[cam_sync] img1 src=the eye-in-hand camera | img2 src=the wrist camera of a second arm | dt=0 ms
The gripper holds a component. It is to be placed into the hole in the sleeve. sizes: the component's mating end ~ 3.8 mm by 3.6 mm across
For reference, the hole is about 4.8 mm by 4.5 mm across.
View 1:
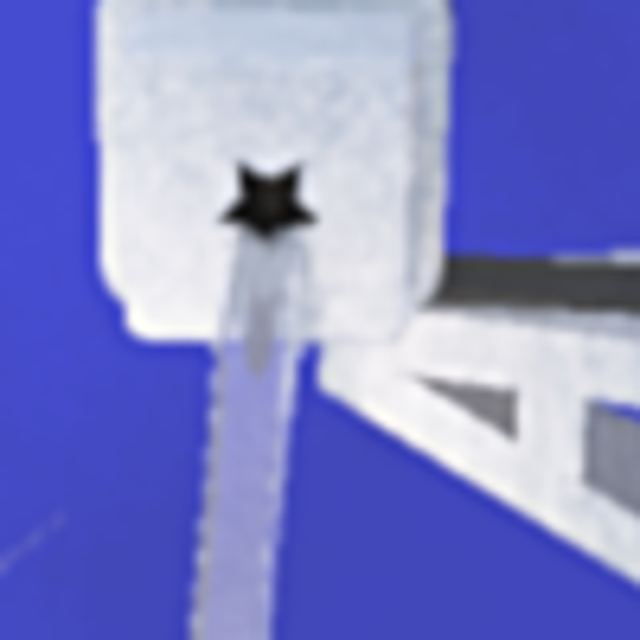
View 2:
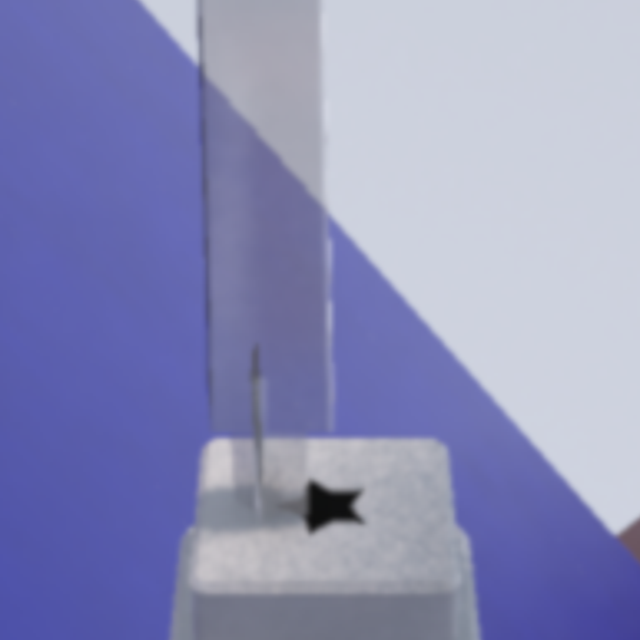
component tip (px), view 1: [264, 262]
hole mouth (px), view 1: [268, 205]
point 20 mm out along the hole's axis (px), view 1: [253, 405]
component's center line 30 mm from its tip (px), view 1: [235, 590]
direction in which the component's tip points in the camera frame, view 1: [0.04, -0.61, 0.79]
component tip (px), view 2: [274, 502]
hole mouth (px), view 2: [324, 506]
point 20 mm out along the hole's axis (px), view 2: [324, 118]
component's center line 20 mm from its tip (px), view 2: [264, 112]
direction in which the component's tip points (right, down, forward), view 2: [0.00, 0.74, 0.67]
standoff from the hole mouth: 0.2 mm
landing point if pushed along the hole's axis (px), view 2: [274, 504]
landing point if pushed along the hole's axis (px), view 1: [264, 261]
